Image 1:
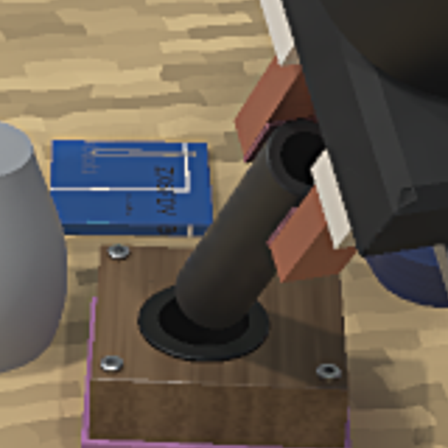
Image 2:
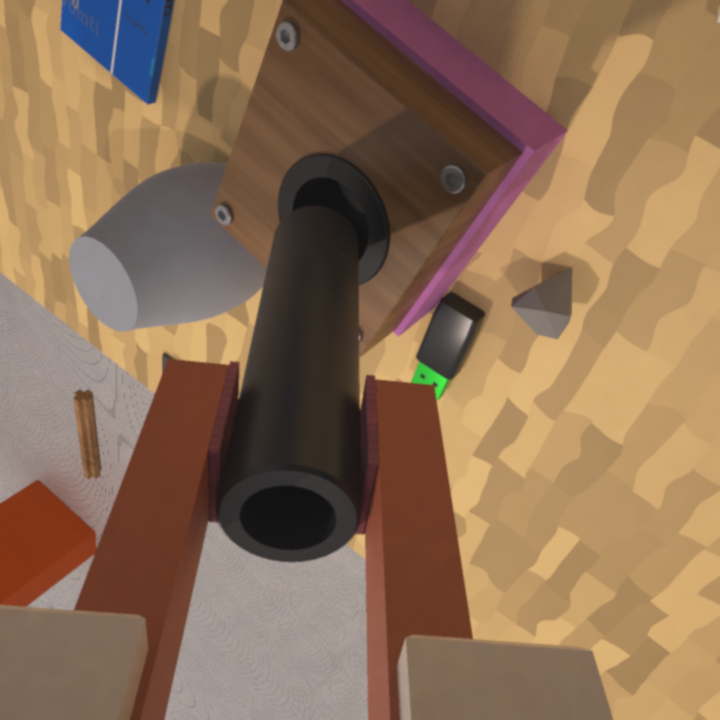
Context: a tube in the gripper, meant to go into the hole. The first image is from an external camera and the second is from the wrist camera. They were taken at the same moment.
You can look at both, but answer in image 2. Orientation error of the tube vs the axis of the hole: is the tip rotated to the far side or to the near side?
far side

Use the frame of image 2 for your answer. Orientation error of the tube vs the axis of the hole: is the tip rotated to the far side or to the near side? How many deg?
28.2 deg to the far side

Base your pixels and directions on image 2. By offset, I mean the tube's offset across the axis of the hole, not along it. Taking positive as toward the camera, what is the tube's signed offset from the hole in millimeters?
+4 mm

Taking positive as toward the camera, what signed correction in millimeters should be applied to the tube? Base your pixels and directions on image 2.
-4 mm

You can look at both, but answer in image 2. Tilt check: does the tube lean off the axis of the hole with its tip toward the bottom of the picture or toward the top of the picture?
up

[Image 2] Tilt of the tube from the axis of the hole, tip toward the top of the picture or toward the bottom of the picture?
up
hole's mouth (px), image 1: (203, 319)
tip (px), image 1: (212, 291)
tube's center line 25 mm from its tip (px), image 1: (237, 256)
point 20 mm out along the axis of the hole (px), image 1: (207, 258)
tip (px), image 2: (315, 245)
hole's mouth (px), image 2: (329, 224)
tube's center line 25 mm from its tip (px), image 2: (310, 297)
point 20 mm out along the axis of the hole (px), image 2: (280, 249)
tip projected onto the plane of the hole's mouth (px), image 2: (344, 230)
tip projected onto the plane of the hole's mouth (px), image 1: (210, 328)
